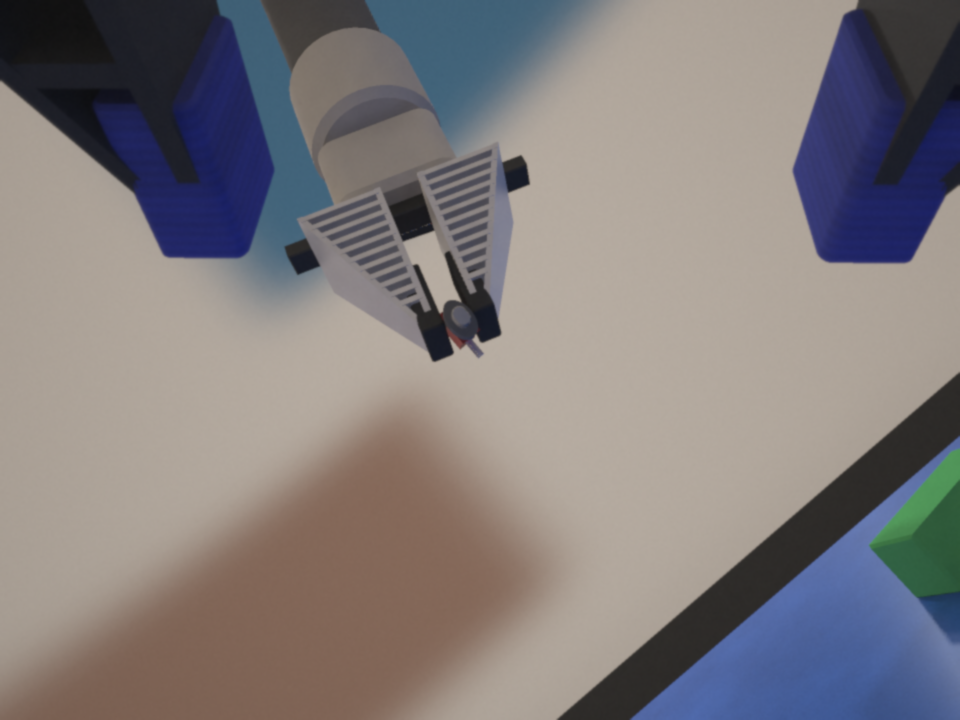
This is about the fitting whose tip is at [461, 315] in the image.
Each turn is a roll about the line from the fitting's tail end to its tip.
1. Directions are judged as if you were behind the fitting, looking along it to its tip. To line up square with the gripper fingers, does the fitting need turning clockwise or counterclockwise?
Counterclockwise
